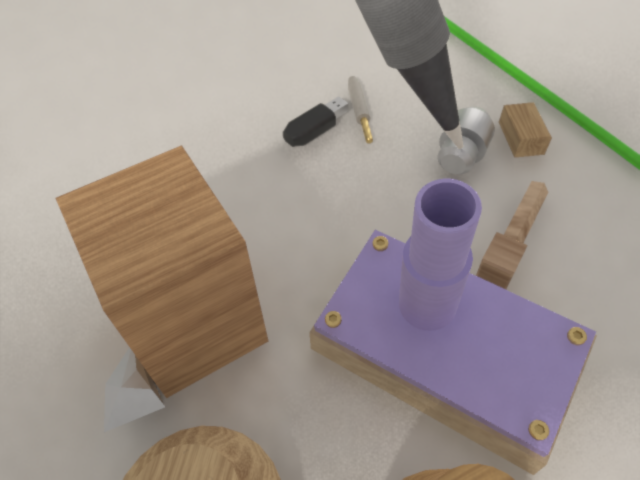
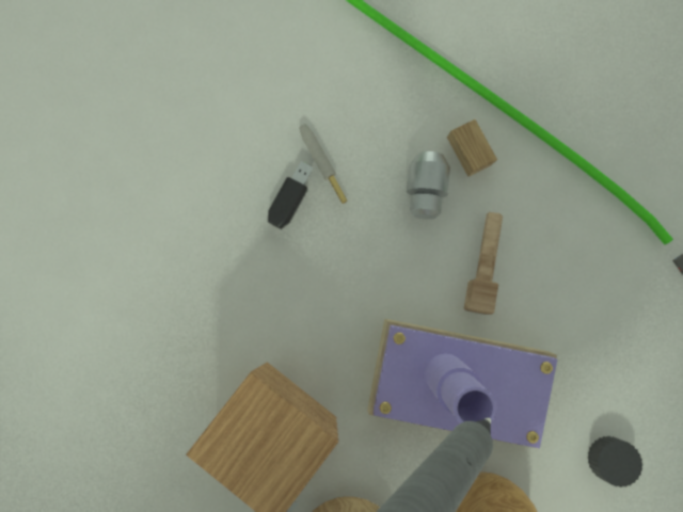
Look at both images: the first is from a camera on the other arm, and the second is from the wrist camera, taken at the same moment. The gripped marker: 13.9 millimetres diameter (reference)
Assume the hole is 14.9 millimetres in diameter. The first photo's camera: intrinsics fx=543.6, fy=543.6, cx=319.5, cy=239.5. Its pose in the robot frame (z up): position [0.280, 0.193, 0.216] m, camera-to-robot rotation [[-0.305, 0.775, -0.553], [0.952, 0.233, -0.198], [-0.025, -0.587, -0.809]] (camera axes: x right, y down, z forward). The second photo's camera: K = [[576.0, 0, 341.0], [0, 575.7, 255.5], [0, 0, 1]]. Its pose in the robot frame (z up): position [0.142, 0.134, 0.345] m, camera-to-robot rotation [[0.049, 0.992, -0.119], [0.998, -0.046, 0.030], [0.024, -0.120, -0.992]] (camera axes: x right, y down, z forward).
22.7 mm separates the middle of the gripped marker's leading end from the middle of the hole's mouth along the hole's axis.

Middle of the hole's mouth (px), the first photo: (448, 204)
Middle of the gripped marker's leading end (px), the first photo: (460, 146)
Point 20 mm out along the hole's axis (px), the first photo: (457, 158)
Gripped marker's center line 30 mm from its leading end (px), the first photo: (416, 45)
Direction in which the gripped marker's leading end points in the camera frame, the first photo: [0.47, 0.57, 0.67]
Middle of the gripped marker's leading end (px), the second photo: (489, 419)
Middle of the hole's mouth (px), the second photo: (475, 408)
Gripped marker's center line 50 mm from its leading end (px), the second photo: (457, 461)
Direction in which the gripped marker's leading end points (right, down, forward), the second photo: [0.42, 0.01, 0.91]
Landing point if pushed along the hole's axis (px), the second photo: (475, 404)
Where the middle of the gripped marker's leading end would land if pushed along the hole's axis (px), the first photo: (449, 199)

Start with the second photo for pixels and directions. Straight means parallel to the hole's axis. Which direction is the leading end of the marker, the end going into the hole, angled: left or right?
right

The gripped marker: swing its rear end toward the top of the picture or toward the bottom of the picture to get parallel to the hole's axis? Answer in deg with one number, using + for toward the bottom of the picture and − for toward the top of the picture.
1

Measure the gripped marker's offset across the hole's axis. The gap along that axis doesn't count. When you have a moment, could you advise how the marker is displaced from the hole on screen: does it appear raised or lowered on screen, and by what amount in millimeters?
Raised, 1.6 mm
